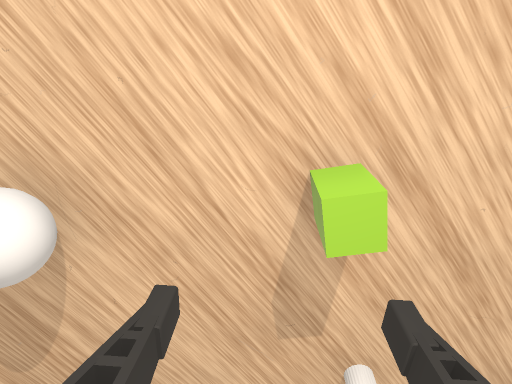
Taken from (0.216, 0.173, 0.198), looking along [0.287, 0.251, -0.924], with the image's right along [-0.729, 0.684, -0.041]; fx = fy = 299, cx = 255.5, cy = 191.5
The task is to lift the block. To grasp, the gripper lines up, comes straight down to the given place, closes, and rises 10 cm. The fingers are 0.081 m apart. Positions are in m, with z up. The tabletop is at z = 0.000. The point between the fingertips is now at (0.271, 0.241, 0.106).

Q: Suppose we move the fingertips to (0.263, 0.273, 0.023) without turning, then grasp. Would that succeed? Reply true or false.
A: false

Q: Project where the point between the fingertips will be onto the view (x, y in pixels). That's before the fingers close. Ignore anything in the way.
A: (318, 238)

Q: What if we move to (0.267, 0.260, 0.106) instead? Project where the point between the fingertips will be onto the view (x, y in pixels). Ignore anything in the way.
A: (319, 329)

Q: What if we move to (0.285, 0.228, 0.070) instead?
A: (241, 253)

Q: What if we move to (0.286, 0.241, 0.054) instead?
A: (258, 253)

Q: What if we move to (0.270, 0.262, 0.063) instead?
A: (305, 270)

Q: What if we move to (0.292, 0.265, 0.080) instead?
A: (279, 318)

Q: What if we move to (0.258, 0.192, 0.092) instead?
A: (220, 187)

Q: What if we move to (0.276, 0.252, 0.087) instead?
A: (286, 296)

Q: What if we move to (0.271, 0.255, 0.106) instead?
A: (303, 327)
